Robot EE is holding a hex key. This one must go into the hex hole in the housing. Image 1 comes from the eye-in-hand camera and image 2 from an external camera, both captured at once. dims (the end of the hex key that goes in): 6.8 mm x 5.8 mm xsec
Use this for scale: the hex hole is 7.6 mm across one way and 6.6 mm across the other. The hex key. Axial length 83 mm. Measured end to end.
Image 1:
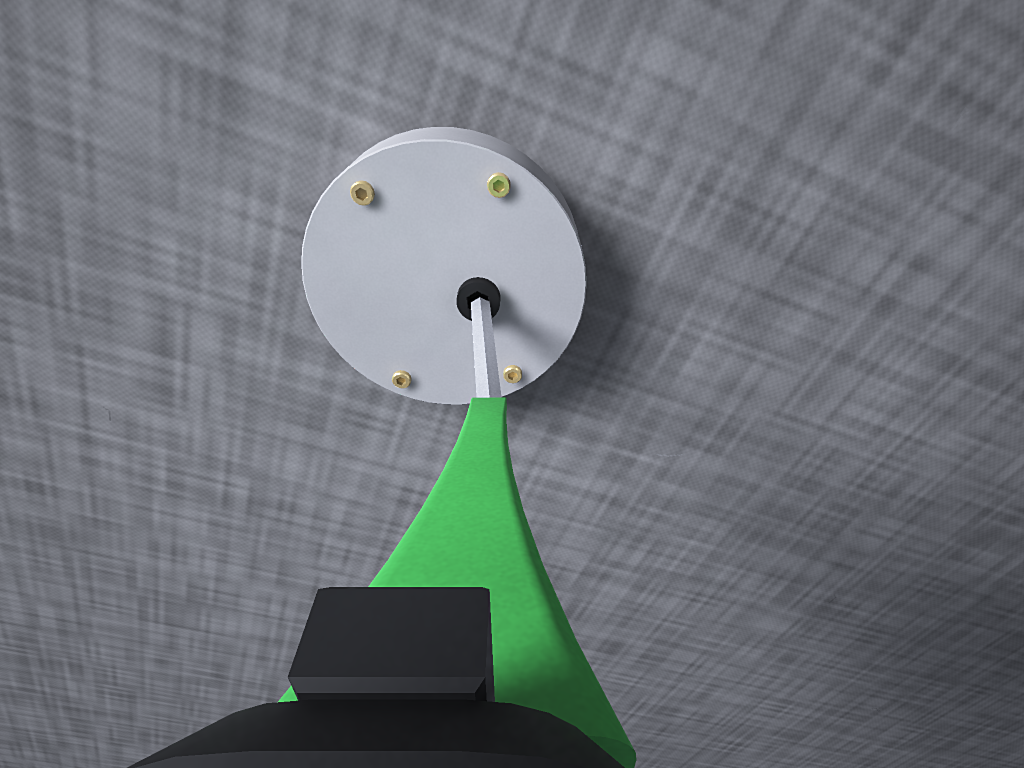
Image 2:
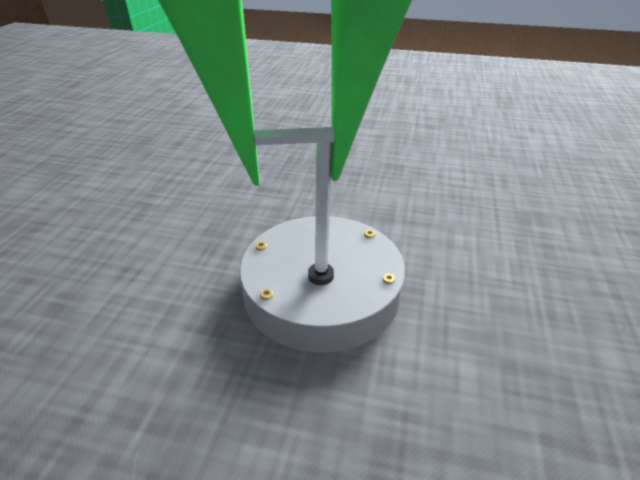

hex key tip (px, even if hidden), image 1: (480, 306)
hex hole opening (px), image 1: (478, 302)
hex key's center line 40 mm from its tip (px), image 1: (486, 374)
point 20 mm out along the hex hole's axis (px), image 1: (474, 332)
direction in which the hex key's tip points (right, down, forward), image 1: [-0.10, -0.56, 0.83]
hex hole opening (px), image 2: (320, 271)
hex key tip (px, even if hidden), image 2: (321, 268)
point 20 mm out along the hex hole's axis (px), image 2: (320, 241)
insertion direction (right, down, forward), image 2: [-0.01, 0.77, 0.64]
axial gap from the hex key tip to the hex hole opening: 2.8 mm
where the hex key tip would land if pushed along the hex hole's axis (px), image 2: (321, 272)
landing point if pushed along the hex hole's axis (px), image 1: (480, 302)

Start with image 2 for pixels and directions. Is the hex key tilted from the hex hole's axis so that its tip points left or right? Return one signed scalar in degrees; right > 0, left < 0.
-1

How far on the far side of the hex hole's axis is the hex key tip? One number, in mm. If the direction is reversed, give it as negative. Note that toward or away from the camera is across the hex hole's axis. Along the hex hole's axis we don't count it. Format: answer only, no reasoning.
-0.8

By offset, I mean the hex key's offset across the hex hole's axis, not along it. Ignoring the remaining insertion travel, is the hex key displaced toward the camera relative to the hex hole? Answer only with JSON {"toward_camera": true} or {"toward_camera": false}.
{"toward_camera": true}

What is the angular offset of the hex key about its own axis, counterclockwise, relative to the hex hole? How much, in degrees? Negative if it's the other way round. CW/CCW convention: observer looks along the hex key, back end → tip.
-3

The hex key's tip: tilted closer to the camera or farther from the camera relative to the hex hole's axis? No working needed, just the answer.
farther

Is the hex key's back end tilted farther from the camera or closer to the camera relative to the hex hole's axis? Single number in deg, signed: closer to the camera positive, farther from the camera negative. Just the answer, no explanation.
5

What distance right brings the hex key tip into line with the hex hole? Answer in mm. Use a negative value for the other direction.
-0.1

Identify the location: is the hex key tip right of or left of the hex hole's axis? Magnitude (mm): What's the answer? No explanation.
right, 0.1 mm
